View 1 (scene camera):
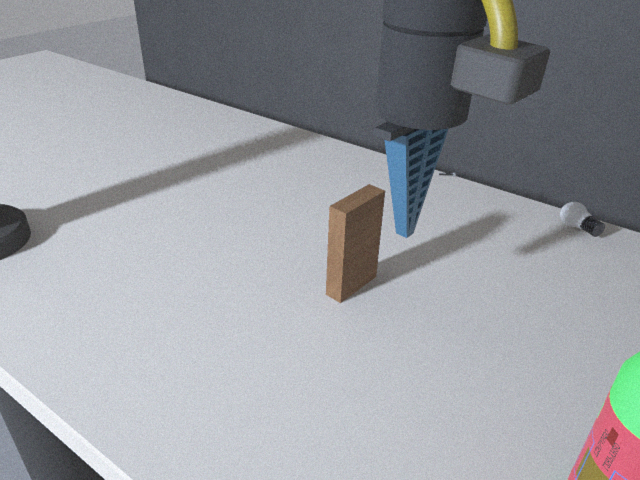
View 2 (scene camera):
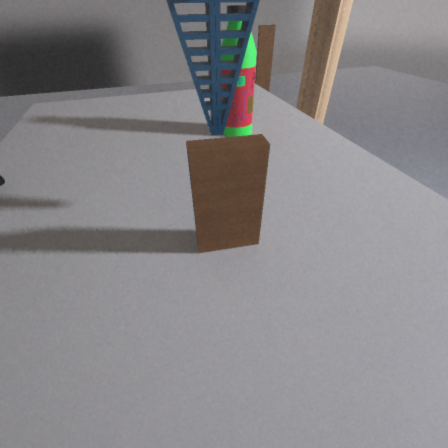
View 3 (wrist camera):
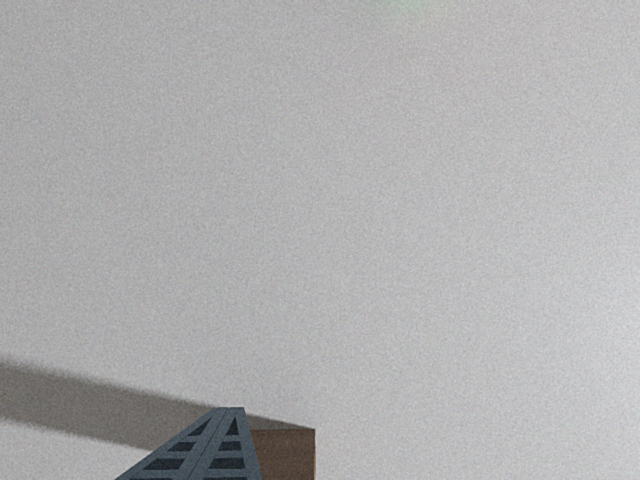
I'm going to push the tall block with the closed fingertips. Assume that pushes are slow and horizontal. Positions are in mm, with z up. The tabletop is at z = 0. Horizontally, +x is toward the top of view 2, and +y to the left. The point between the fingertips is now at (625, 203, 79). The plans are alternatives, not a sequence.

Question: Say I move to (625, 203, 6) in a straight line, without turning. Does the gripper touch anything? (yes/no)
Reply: no

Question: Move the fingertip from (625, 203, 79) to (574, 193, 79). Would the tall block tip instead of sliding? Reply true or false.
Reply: true

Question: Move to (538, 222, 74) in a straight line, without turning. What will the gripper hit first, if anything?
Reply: The tall block

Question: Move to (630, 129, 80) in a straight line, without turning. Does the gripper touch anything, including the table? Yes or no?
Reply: No
